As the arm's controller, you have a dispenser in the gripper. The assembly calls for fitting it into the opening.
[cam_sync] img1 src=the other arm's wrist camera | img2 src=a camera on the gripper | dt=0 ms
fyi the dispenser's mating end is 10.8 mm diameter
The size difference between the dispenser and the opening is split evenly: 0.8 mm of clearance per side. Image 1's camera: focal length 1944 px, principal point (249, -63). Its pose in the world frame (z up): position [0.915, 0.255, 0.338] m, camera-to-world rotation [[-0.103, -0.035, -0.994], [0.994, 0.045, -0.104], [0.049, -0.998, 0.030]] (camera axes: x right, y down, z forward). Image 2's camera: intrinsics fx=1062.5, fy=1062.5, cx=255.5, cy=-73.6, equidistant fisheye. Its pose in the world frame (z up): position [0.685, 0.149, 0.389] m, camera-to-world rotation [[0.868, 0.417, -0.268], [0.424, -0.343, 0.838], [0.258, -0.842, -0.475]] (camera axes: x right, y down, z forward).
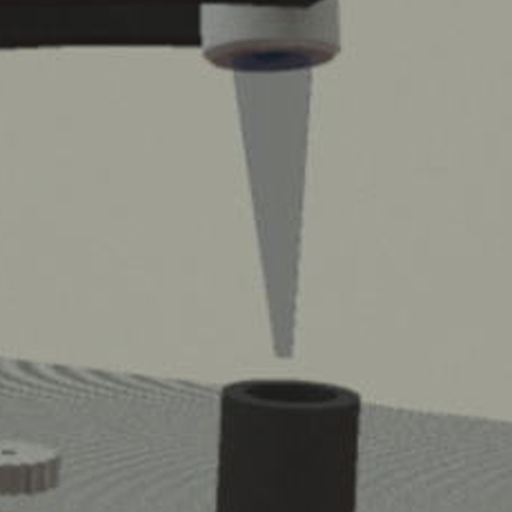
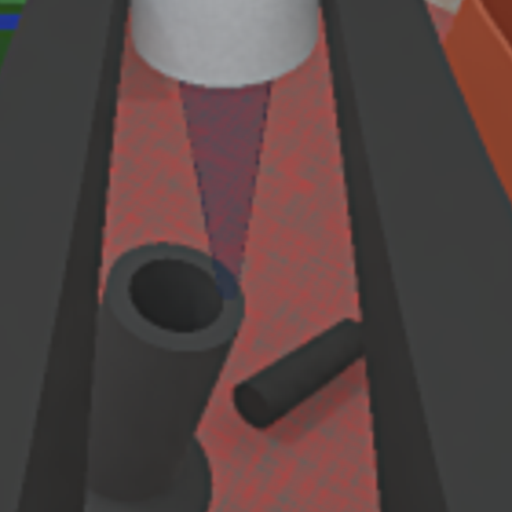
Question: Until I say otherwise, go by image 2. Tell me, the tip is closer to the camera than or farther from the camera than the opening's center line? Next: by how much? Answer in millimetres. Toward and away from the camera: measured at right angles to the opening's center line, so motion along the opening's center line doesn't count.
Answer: 2.1 mm closer
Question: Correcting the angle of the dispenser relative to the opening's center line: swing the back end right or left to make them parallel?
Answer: Right
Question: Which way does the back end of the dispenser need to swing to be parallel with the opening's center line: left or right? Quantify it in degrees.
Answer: 14° right
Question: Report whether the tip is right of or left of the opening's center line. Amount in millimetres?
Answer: 6.0 mm right
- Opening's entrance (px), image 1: (290, 393)
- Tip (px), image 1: (284, 356)
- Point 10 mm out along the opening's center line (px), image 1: (294, 316)
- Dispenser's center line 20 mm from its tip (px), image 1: (277, 199)
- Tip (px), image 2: (228, 293)
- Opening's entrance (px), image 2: (176, 294)
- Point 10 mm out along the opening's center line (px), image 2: (193, 243)
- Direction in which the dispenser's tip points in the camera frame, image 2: [-0.01, 0.87, 0.49]
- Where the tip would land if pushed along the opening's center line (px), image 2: (217, 322)
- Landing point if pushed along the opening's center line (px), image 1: (281, 402)
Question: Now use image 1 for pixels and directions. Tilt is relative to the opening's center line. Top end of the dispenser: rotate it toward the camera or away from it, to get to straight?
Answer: Toward
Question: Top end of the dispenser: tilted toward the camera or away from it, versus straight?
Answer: Away
